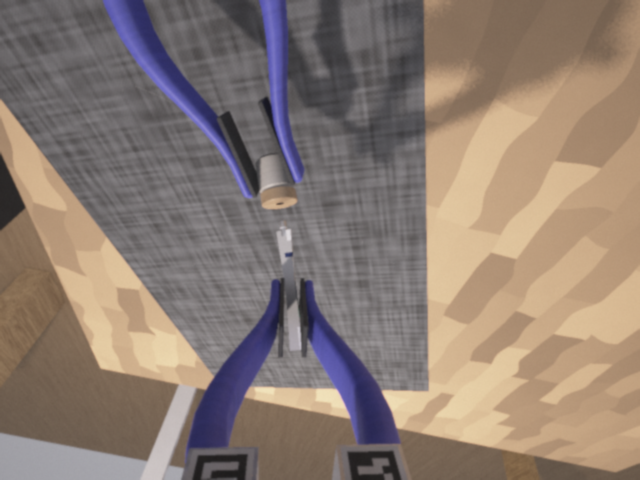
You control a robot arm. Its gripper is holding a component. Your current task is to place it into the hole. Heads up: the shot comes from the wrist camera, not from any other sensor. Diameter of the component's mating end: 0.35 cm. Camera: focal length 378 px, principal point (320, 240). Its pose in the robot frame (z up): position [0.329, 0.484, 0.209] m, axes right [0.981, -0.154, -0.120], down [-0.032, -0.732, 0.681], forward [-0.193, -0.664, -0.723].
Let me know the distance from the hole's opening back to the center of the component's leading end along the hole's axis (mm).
8.2 mm
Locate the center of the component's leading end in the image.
(282, 221)
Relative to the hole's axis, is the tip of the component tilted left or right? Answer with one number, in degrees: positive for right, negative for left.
3
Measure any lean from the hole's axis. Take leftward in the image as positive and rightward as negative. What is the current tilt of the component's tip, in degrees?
-3°
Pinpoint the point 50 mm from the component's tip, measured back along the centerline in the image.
(294, 322)
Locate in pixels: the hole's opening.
(279, 203)
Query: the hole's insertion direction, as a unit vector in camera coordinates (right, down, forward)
[-0.18, -0.97, 0.17]
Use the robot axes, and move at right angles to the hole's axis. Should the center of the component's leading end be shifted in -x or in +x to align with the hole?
+x
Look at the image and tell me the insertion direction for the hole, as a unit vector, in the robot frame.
[-0.18, 0.62, -0.76]
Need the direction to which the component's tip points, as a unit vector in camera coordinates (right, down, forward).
[-0.13, -0.98, 0.16]
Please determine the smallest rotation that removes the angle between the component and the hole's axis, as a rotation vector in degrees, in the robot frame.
[0, 2, 2]
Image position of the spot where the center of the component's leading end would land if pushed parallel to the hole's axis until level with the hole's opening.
(280, 205)
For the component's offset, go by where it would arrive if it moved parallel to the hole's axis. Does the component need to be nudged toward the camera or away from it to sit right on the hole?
Toward it
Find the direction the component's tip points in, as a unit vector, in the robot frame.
[-0.13, 0.63, -0.76]
